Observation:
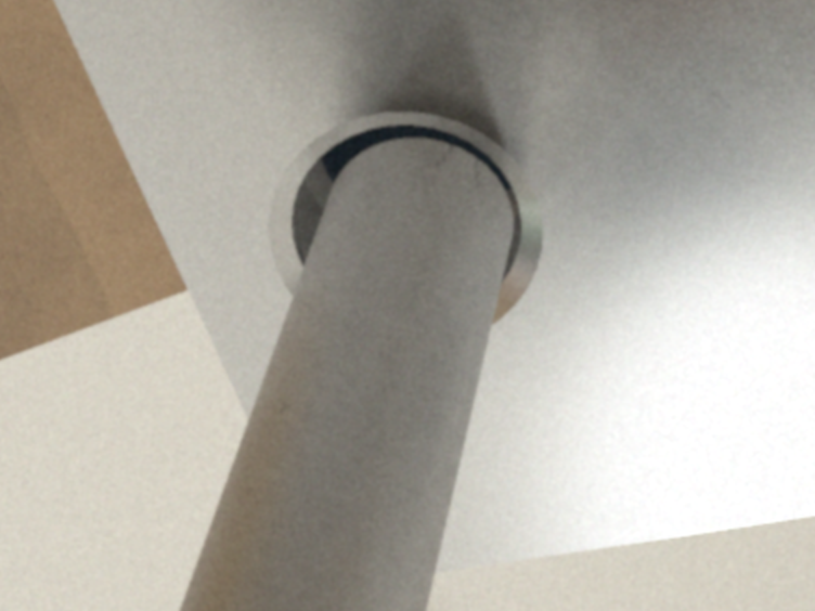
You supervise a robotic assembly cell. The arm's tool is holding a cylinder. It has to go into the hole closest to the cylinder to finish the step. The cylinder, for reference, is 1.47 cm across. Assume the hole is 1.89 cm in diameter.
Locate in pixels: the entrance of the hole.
(403, 238)
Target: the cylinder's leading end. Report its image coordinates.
(419, 221)
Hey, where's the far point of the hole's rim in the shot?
(387, 332)
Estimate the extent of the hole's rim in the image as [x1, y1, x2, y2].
[289, 133, 520, 332]
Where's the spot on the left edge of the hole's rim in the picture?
(289, 221)
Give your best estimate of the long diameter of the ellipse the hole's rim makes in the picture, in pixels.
231 px
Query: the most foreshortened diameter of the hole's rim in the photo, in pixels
200 px
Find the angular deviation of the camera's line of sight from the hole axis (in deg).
33 degrees
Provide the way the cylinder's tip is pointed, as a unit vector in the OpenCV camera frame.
[0.25, -0.74, 0.63]
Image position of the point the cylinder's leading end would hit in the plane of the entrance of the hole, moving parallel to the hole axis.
(422, 201)
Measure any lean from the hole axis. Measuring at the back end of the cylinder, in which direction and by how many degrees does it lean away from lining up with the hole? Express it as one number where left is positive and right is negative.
+4°
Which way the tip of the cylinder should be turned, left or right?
It should be turned to the left.
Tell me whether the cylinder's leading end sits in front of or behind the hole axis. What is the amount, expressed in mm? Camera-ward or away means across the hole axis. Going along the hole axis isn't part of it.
in front, 3.6 mm
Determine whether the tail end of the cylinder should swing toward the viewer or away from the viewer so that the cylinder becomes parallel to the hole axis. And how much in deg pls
toward, 2 degrees
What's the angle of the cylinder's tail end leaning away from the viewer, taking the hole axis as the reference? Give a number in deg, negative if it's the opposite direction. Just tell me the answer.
2
